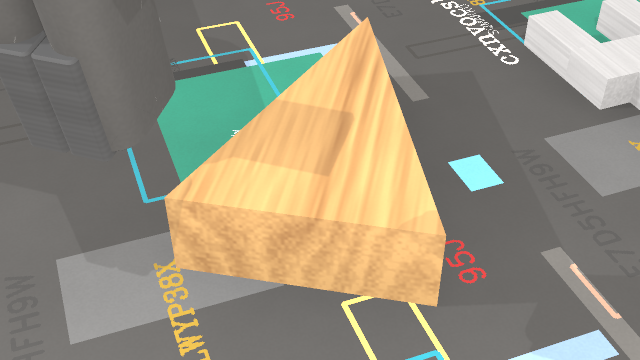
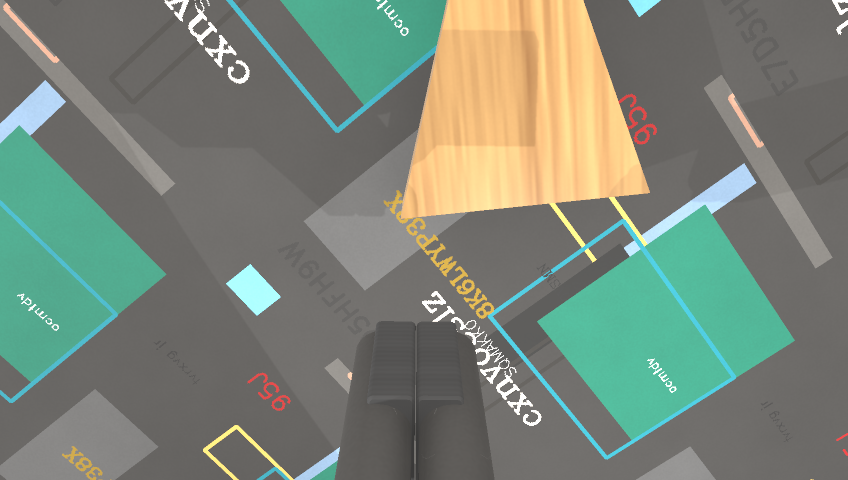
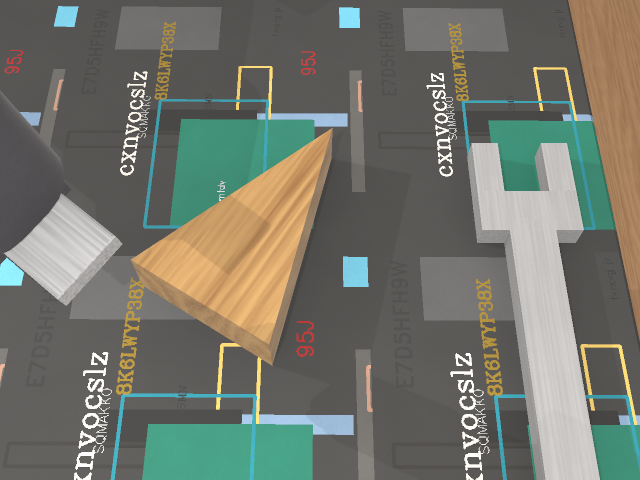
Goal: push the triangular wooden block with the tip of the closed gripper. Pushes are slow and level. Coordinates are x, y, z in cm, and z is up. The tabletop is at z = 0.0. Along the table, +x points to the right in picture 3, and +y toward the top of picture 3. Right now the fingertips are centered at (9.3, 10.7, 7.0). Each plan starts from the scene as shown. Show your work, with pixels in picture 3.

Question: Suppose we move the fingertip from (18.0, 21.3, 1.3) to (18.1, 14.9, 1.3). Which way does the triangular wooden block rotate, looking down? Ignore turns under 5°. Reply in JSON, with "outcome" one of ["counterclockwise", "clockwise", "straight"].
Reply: Center of mass: (248, 251)
Path: (307, 121) to (308, 233)
Looking along the push, its line passes 2.7 cm left of the center of mass.
Pushing on the left turns it clockwise.
Answer: {"outcome": "clockwise"}

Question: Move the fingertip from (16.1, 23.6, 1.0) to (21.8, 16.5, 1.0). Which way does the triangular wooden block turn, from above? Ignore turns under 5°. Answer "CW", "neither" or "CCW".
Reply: Center of mass: (248, 251)
Path: (271, 88) to (387, 206)
Looking along the push, its line passes 6.6 cm left of the center of mass.
Pushing on the left turns it clockwise.
Answer: CW

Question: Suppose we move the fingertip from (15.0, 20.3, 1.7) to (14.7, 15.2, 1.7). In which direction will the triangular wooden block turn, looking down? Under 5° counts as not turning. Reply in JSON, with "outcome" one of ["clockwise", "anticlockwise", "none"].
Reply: Center of mass: (248, 251)
Path: (246, 131) to (235, 222)
Looking along the push, its line passes 0.7 cm right of the center of mass.
The fingertip meets that side 42° from head-on, so it slides along it, and the force ends up near the center of mass.
Answer: {"outcome": "none"}
